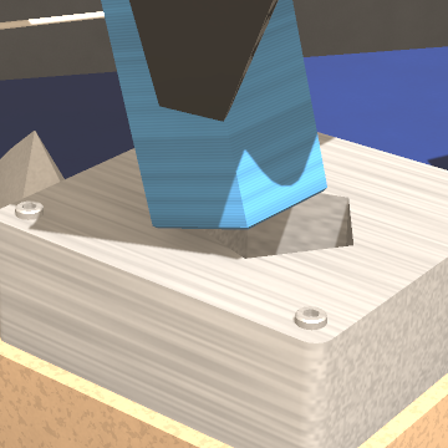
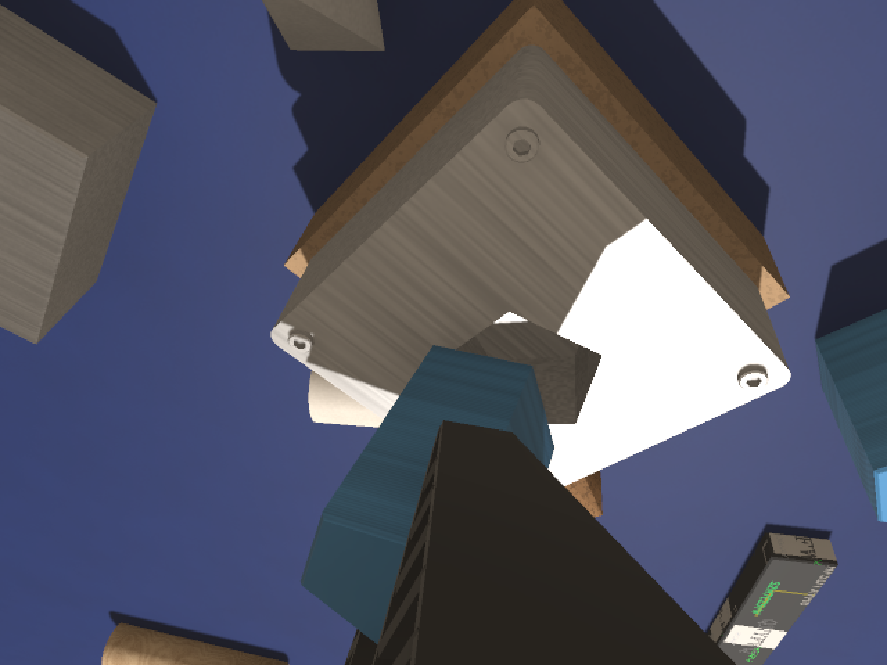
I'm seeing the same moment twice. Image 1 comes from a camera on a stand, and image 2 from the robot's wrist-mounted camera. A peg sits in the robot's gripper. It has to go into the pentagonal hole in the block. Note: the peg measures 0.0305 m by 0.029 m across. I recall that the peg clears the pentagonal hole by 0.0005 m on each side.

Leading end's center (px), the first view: (237, 201)
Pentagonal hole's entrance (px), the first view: (275, 218)
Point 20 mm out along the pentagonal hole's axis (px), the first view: (278, 114)
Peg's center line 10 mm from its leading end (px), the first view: (226, 147)
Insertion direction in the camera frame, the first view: [-0.02, 0.91, 0.41]
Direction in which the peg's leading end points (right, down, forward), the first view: [0.19, 0.93, 0.30]
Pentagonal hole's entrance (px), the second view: (520, 378)
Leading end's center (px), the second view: (480, 407)
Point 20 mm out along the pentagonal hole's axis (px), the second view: (513, 460)
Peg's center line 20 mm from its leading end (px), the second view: (445, 479)
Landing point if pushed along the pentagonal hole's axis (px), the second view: (483, 388)
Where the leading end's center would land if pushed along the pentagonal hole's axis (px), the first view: (237, 229)
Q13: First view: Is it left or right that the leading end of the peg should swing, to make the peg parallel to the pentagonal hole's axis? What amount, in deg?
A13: 12° left
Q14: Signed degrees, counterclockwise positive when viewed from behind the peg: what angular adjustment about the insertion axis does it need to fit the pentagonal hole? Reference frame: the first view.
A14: -26
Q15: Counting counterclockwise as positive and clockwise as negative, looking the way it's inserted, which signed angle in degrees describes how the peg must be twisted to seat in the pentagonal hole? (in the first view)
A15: -26°
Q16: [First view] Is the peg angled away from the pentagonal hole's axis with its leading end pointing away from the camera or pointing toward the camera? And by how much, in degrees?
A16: 6° toward
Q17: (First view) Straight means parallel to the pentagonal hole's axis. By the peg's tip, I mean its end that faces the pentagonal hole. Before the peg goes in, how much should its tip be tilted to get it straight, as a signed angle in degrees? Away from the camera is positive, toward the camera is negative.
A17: +6°
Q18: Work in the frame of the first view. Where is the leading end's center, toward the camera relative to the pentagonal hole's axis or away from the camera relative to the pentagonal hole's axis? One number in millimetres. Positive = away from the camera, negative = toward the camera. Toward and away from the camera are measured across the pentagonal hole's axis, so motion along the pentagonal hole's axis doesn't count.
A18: -4.6
